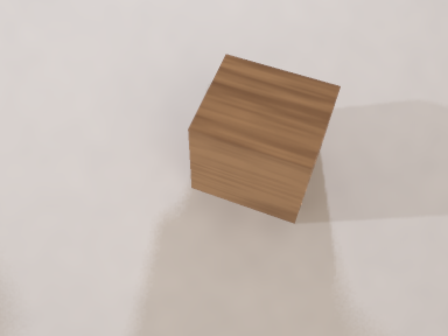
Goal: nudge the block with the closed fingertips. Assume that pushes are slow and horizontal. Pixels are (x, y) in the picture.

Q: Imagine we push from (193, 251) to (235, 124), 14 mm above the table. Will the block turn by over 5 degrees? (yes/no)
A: yes

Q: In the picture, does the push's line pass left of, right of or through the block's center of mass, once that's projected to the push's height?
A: Left of it

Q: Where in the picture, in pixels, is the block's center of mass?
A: (261, 140)

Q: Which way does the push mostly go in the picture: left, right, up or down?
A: up
